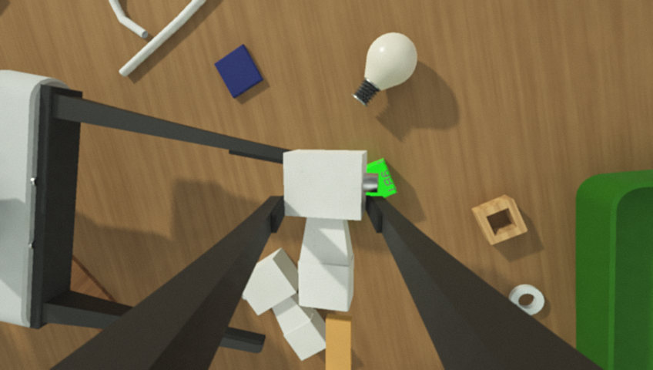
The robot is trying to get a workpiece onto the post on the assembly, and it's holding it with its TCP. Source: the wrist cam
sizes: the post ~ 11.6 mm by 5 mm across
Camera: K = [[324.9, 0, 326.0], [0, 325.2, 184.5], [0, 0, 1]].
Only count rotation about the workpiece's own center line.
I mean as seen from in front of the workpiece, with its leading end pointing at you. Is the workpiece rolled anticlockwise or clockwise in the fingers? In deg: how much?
Anticlockwise, 13°

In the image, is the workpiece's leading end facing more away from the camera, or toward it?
Away
